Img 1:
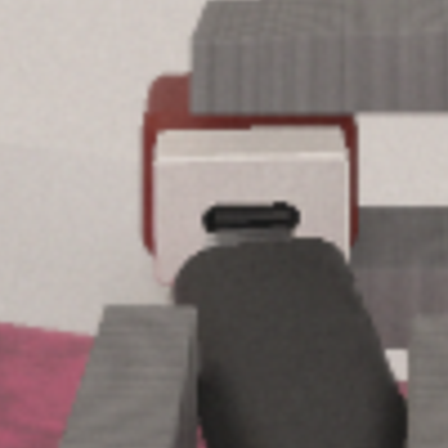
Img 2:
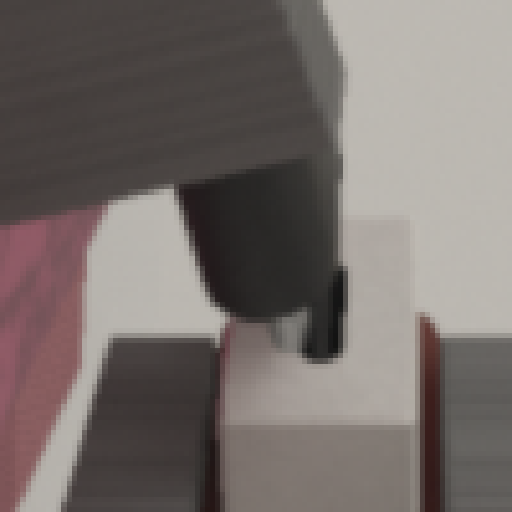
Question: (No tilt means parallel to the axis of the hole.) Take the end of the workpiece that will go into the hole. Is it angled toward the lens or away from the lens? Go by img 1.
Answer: Toward the lens
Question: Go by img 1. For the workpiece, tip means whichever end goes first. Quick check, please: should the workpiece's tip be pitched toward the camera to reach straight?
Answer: No
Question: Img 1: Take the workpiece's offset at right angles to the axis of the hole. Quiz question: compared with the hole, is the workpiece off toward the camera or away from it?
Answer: Away from it
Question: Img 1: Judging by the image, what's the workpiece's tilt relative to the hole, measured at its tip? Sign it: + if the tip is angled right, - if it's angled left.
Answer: -8°
